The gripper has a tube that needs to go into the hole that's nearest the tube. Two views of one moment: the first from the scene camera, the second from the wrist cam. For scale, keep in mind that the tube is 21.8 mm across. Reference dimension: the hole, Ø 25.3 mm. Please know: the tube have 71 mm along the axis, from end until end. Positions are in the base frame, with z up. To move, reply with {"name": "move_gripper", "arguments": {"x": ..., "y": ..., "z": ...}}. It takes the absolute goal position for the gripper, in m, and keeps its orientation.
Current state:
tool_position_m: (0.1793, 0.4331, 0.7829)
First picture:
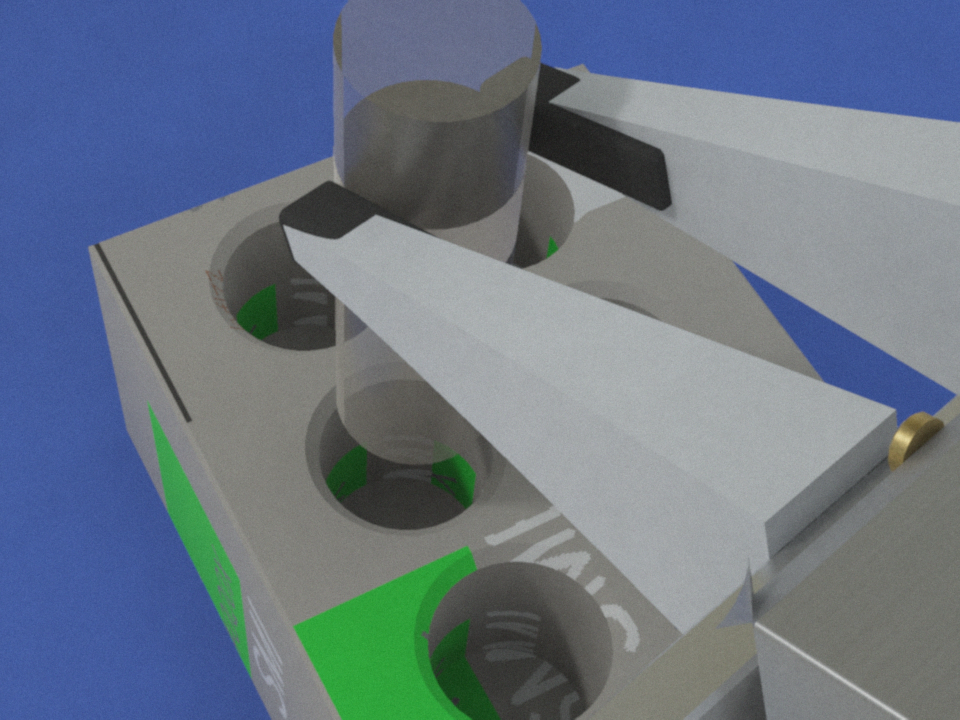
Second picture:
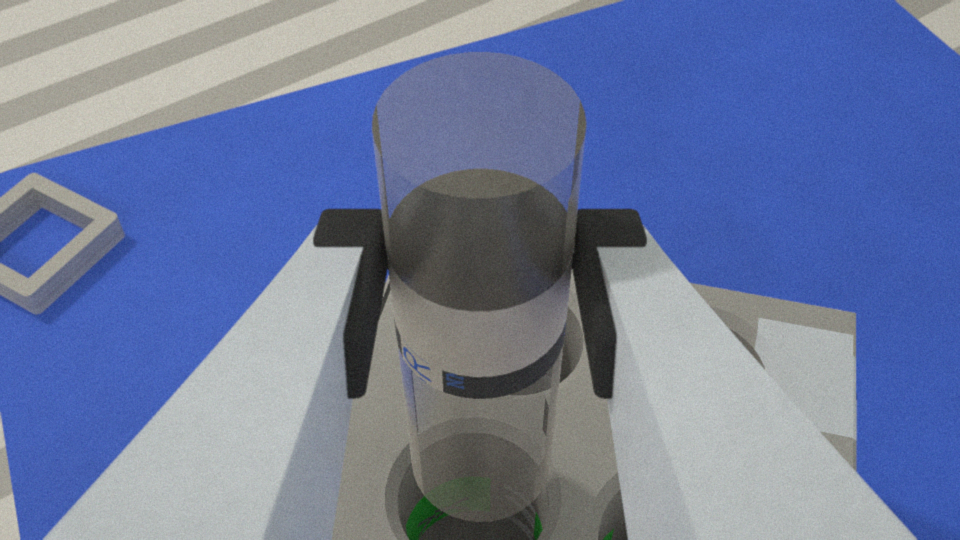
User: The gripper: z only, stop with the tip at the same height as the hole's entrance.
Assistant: {"name": "move_gripper", "arguments": {"x": 0.1793, "y": 0.4331, "z": 0.7721}}
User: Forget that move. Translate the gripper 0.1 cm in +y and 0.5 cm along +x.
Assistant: {"name": "move_gripper", "arguments": {"x": 0.1843, "y": 0.4341, "z": 0.7829}}
